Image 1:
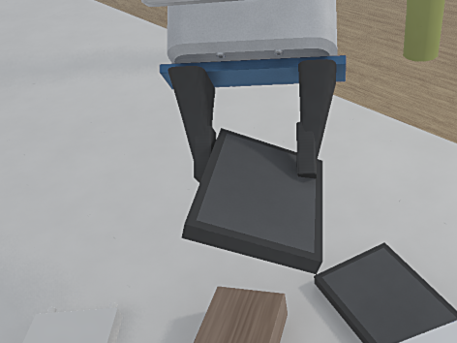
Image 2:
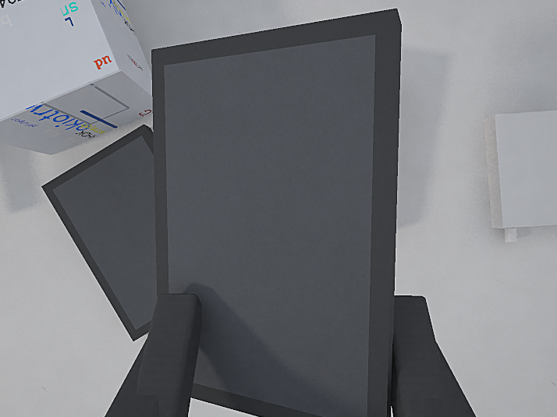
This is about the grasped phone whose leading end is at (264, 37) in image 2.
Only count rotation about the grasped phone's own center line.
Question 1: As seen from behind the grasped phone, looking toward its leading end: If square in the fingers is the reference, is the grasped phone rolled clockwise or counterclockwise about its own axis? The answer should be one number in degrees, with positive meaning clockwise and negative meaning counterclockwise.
-22
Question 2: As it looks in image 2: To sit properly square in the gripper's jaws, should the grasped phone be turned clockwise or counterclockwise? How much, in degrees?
Clockwise, 22 degrees
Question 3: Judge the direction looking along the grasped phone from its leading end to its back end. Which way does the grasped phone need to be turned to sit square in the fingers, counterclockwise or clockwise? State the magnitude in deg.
Counterclockwise, 22 degrees
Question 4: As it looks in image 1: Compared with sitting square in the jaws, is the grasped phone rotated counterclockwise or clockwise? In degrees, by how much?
Clockwise, 22 degrees
